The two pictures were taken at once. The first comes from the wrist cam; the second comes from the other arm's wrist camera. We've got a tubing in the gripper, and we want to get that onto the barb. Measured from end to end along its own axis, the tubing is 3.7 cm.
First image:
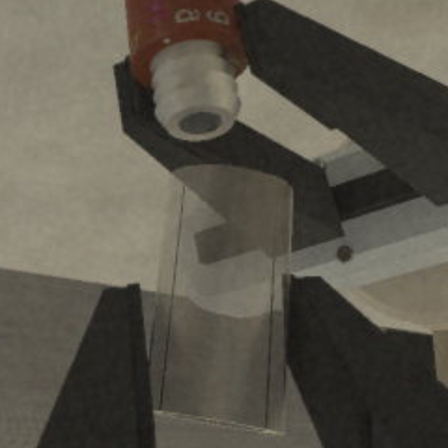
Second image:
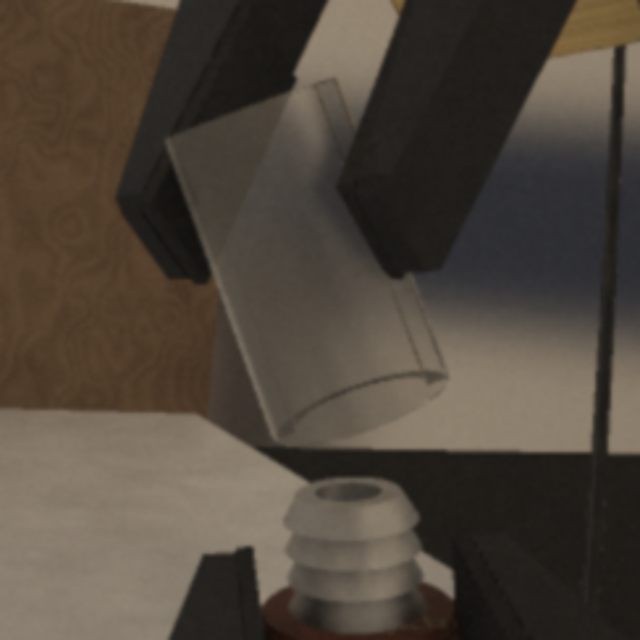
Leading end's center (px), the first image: [230, 183]
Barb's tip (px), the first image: [200, 123]
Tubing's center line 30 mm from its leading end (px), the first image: [216, 373]
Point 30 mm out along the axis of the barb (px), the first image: [226, 291]
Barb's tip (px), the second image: [348, 491]
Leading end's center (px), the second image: [360, 406]
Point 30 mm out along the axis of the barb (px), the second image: [328, 237]
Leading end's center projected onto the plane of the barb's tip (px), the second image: [368, 502]
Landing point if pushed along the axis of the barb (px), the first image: [221, 130]
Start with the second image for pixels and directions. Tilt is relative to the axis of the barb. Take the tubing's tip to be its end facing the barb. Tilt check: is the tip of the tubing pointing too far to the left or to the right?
right
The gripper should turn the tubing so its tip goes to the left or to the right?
So the tip goes to the left.
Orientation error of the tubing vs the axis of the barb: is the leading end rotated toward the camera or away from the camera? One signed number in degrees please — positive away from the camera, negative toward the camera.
4
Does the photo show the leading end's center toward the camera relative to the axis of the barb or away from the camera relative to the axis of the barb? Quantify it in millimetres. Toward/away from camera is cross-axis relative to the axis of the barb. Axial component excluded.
Toward, 4.5 mm
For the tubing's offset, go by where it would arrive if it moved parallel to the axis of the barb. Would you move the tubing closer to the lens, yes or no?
No
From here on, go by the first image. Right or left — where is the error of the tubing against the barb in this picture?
Right
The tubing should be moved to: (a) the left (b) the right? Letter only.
a
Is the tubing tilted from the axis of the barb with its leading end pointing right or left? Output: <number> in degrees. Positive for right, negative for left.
14
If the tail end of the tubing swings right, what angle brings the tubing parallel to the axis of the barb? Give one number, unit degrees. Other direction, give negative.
14
